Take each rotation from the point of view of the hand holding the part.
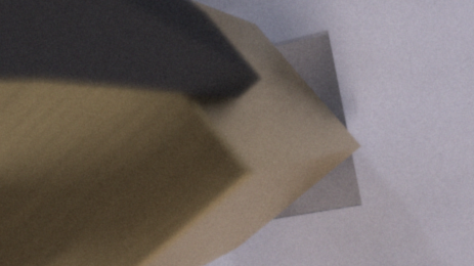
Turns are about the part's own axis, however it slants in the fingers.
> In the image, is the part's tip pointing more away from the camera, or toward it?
away
